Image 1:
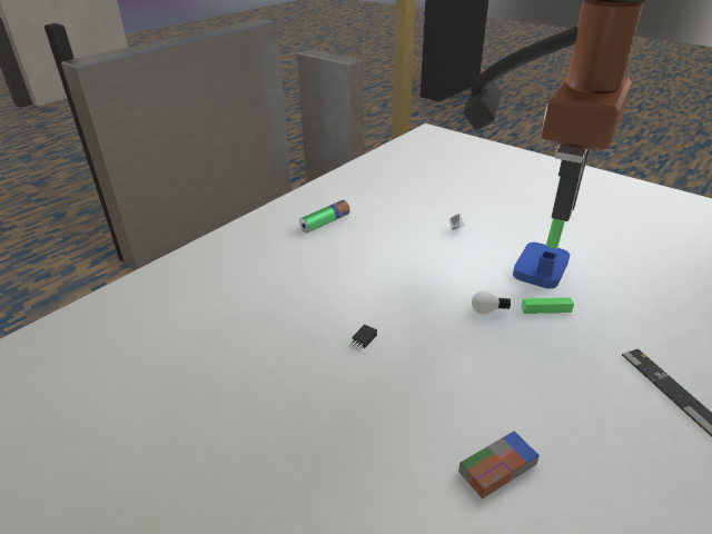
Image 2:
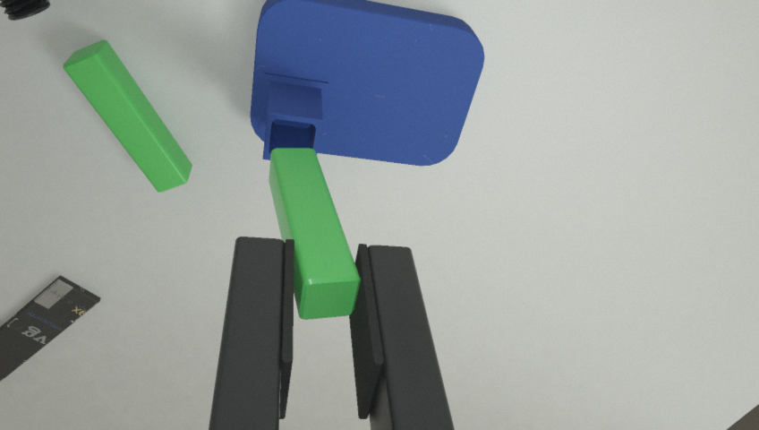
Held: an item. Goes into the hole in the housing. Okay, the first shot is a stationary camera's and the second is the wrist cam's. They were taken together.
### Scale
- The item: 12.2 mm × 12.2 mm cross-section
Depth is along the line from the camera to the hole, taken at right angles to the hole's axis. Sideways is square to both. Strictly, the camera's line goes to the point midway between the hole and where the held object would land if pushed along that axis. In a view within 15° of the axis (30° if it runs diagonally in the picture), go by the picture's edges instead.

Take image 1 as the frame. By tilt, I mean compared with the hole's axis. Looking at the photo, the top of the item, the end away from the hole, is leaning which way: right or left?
right
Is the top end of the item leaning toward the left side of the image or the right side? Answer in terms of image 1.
Right side
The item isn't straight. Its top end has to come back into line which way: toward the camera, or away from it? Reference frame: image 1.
toward
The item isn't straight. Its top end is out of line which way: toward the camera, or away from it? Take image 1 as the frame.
away
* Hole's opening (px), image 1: (548, 255)
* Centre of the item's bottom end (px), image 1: (552, 246)
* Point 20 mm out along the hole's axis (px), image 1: (552, 239)
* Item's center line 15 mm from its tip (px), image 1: (555, 233)
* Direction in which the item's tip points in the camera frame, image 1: [-0.09, 0.89, 0.45]
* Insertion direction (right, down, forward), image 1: [0.01, 0.81, 0.58]
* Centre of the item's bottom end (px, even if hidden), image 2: (291, 165)
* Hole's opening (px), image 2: (292, 140)
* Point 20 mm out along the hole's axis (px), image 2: (290, 178)
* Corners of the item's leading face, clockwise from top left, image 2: (273, 149), (312, 149), (308, 181), (270, 181)
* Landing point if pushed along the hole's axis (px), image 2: (292, 143)
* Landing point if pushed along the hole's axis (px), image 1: (549, 255)
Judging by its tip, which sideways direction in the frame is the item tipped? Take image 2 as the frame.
Left
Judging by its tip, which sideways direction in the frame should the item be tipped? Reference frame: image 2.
Right
